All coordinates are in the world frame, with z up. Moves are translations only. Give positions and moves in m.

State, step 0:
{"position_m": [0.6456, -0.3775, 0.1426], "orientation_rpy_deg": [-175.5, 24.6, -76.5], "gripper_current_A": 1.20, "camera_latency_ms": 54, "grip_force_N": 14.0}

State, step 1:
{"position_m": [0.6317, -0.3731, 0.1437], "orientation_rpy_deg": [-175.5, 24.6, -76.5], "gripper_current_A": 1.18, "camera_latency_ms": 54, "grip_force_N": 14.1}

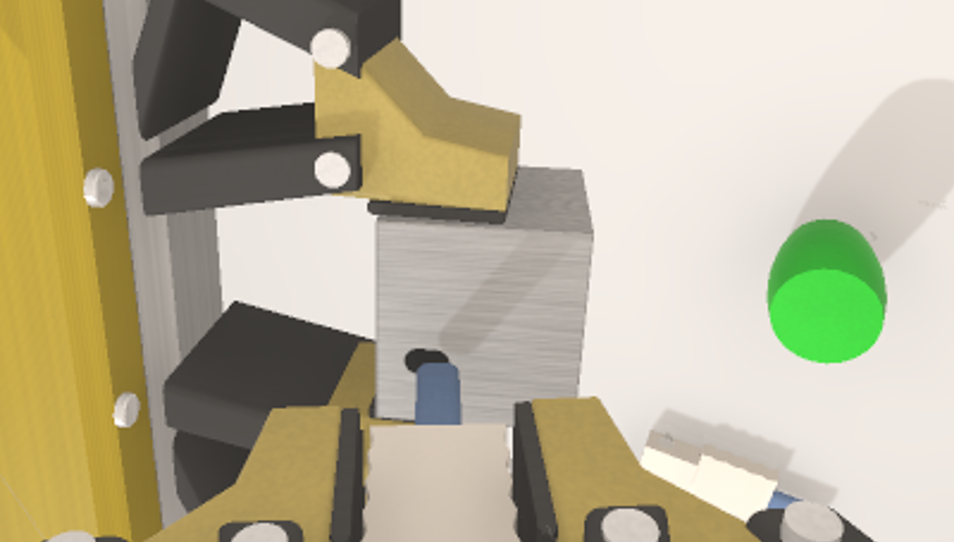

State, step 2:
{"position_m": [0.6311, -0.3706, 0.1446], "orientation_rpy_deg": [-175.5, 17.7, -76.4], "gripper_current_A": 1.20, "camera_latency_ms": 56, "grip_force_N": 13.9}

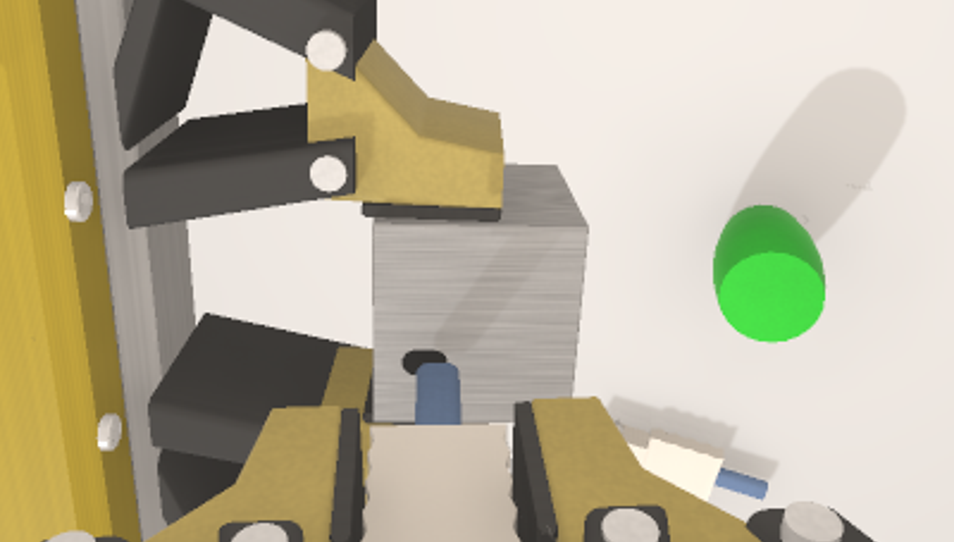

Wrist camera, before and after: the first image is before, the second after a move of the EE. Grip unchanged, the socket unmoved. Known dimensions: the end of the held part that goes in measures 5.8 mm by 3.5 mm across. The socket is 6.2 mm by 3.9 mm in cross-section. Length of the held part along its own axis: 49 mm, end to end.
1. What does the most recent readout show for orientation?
[-175.5, 17.7, -76.4]
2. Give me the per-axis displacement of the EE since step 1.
[-0.0006, 0.0025, 0.0009]
